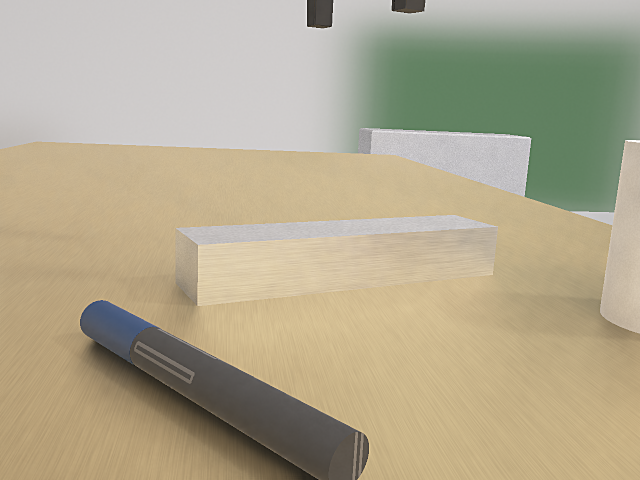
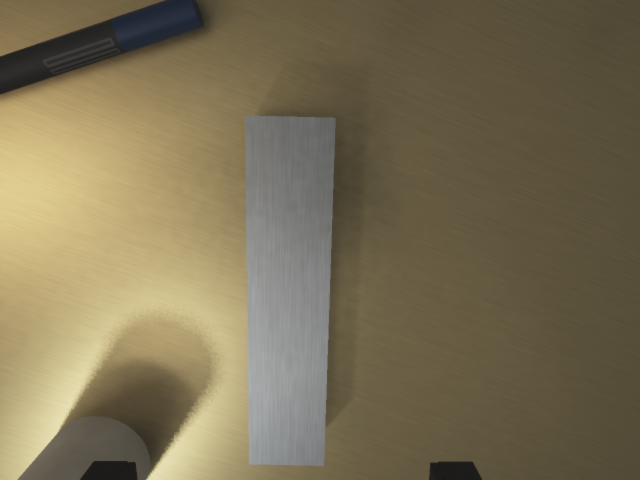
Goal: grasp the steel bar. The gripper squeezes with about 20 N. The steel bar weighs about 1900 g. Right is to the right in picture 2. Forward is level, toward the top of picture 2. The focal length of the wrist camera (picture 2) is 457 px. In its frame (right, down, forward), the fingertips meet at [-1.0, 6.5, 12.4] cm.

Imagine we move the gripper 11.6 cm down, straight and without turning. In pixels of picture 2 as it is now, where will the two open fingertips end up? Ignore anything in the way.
[224, 312] and [377, 312]

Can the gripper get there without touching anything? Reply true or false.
true

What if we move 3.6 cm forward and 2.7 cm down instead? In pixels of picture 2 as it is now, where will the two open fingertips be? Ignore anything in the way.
[161, 317] and [414, 317]

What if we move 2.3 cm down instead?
[166, 425] and [411, 425]
